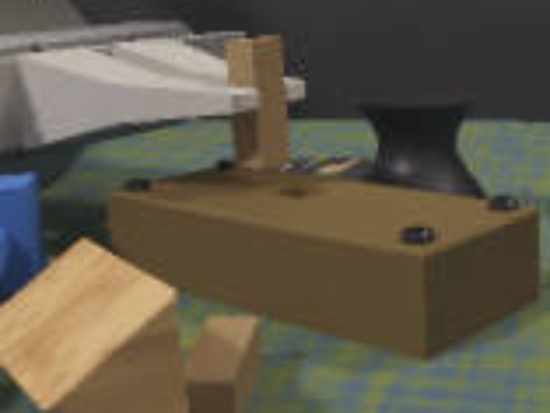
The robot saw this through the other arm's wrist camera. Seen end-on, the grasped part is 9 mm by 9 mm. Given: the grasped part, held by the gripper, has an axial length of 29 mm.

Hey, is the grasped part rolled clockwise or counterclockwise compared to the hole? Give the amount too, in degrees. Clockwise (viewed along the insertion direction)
Hard to tell from this view: probably between 21° clockwise and 21° counterclockwise. I'd look again from closer, or from another side.
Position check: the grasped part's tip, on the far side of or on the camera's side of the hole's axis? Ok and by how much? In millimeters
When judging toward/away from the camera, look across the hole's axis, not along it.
Can't tell exactly from this view: probably between 0 mm and 16 mm to the far side. I'd look again from closer, or from another side.
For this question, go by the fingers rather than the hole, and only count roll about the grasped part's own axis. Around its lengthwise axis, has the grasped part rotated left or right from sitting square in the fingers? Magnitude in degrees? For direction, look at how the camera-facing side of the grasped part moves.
Hard to tell from this view: probably between 31° left and 11° right. A closer look or another angle would help.
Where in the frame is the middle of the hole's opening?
(300, 192)
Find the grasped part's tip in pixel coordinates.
(263, 166)
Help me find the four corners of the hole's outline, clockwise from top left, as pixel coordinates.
(271, 193), (299, 186), (330, 190), (301, 198)
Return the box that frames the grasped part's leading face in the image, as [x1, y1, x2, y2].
[238, 163, 288, 170]
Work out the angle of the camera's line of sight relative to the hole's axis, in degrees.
78
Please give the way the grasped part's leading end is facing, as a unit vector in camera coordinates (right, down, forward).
[0.07, 0.98, 0.17]
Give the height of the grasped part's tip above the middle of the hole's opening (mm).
5
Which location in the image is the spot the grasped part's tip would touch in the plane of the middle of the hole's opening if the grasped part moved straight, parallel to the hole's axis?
(264, 187)
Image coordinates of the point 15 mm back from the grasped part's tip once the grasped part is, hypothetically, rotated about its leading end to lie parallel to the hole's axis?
(260, 101)
